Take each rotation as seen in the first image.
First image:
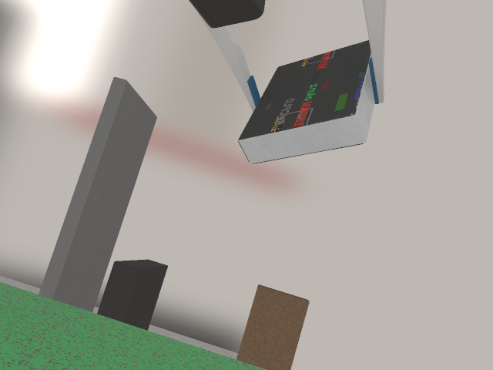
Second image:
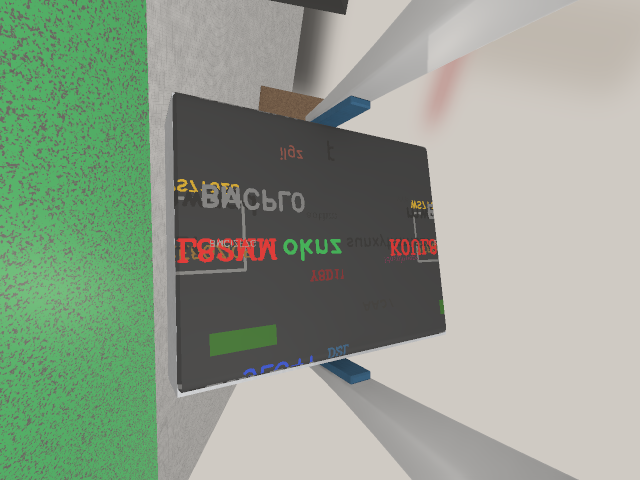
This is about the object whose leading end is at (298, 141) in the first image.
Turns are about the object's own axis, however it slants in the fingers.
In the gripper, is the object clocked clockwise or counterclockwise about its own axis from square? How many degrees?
7° counterclockwise
